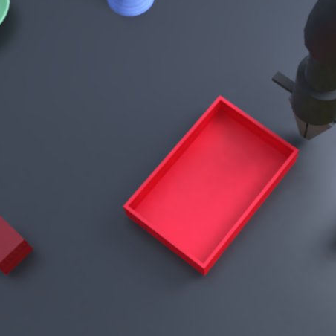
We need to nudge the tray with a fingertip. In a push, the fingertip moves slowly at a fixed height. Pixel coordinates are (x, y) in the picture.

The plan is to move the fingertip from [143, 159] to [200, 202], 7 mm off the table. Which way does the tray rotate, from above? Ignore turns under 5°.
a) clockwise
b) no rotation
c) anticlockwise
c

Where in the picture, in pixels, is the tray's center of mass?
[212, 184]

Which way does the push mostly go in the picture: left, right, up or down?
right
